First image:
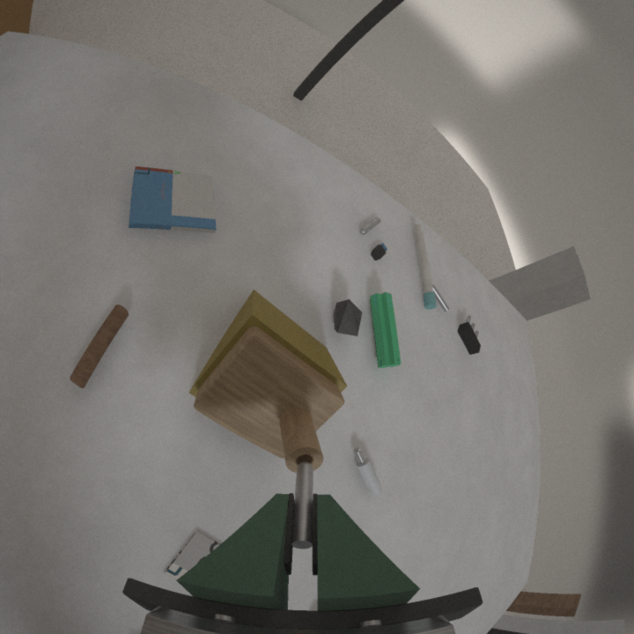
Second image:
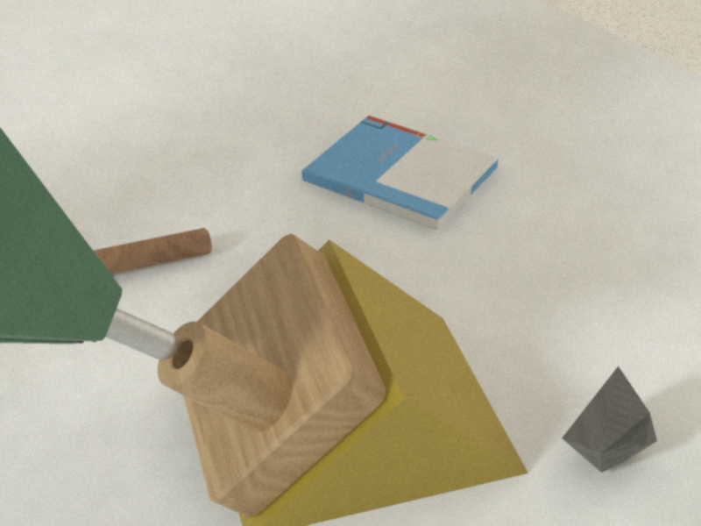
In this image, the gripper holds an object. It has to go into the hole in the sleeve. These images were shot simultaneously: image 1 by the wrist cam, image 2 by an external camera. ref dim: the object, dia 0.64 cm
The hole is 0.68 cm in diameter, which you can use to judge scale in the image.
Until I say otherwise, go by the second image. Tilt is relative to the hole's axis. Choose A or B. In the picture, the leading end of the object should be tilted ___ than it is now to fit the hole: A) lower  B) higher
A
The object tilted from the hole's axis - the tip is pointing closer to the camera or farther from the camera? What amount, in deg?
10 degrees closer
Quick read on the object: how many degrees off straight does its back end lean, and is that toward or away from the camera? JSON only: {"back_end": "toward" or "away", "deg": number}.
{"back_end": "away", "deg": 10}
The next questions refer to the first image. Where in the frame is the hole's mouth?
[304, 461]
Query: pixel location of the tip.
[305, 463]
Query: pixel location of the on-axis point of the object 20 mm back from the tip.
[303, 505]
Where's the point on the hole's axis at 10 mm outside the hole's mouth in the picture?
[308, 479]
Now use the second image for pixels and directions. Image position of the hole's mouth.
[181, 353]
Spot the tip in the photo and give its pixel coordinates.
[175, 350]
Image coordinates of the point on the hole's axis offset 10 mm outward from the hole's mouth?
[145, 334]
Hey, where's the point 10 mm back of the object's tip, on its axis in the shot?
[134, 332]
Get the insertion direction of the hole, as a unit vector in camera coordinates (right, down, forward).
[0.65, 0.45, 0.61]
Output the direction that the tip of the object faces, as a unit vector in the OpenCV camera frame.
[0.78, 0.41, 0.47]
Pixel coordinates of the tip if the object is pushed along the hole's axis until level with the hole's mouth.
[181, 353]
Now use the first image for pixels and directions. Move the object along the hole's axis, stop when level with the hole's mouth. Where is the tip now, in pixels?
[304, 461]
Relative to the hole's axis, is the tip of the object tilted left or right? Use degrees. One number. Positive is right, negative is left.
11
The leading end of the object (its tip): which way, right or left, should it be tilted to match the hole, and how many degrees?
Left, 11°
